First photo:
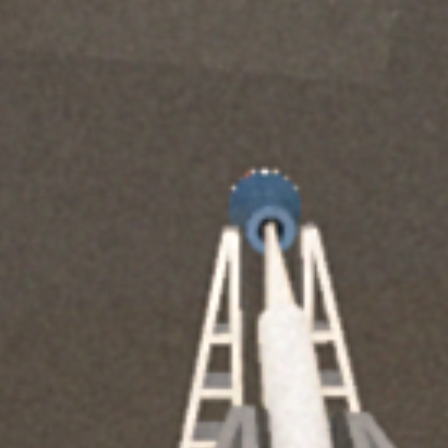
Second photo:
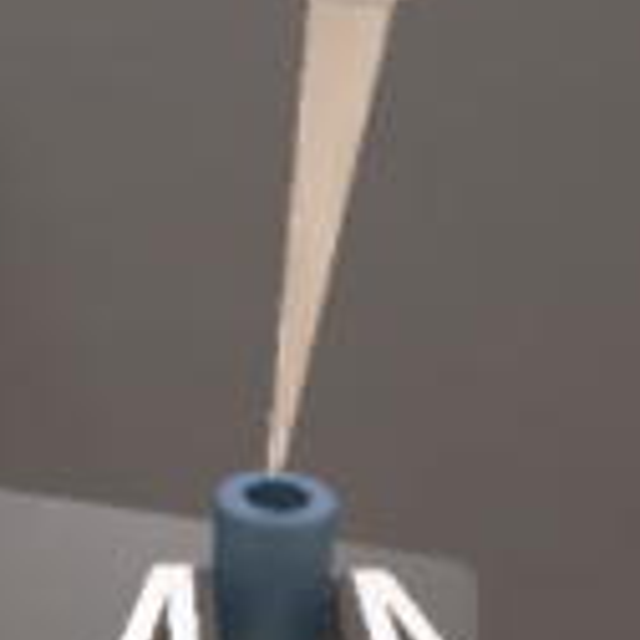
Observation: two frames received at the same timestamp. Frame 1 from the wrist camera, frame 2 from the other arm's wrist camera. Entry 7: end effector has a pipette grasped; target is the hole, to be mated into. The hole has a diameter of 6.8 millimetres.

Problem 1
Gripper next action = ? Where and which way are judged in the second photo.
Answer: Swing the pipette's tail end 3 degrees left and 16 degrees farther from the camera, pivoting on its tip. Shift the pipette 1.3 mm closer to the camera. Then push it straight in.
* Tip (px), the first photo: (269, 226)
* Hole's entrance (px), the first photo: (271, 230)
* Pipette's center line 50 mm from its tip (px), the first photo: (283, 324)
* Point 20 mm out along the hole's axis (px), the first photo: (273, 239)
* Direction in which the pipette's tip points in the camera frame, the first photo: [0.02, -0.43, 0.90]
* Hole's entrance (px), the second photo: (276, 495)
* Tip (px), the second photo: (274, 470)
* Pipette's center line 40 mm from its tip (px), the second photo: (334, 101)
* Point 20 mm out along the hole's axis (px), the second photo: (293, 300)
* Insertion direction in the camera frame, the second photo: [-0.04, 0.92, 0.39]
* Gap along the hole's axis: 2.0 mm
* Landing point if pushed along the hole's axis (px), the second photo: (272, 489)
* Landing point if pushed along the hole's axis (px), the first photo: (269, 225)
